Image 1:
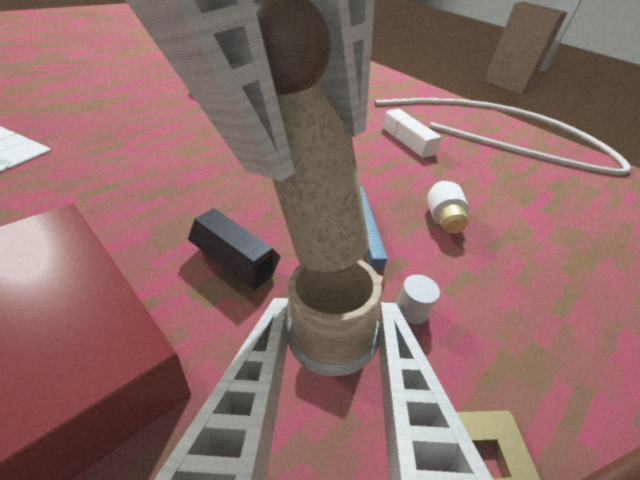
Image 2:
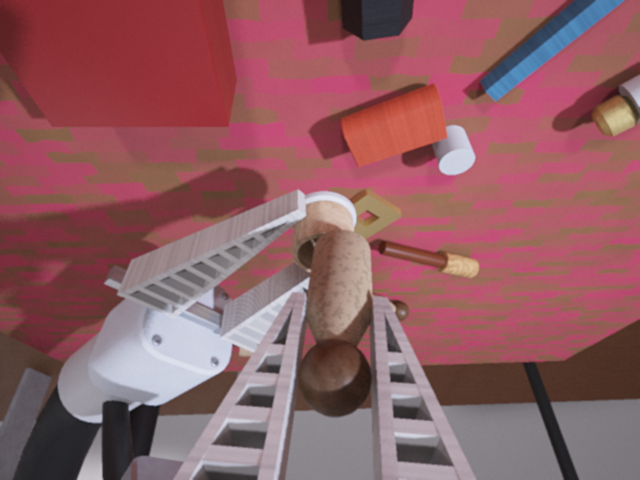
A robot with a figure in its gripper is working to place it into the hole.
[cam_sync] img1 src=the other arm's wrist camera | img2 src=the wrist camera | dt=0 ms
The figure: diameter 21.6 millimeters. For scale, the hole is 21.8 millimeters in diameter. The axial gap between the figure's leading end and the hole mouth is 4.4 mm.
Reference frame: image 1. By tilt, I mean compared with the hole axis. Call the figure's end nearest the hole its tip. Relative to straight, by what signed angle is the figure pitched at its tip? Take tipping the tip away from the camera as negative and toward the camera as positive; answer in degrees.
+4°
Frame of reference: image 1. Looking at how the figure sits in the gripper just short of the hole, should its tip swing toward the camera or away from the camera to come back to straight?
Its tip should swing 4° away from the camera.
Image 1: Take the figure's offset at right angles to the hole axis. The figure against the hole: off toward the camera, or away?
away
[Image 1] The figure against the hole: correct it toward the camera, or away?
toward the camera
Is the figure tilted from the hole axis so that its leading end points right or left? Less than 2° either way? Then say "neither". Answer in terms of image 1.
right
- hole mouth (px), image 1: (334, 283)
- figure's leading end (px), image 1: (332, 248)
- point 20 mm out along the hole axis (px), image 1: (335, 226)
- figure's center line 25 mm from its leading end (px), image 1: (314, 170)
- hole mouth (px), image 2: (324, 255)
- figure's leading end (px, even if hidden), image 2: (342, 251)
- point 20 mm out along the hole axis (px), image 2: (324, 296)
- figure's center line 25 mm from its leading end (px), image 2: (339, 298)
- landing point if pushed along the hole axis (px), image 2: (341, 243)
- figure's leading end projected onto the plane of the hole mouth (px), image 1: (332, 259)
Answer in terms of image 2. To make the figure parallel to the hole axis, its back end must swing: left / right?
right
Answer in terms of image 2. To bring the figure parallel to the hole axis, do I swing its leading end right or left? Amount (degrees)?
5° left
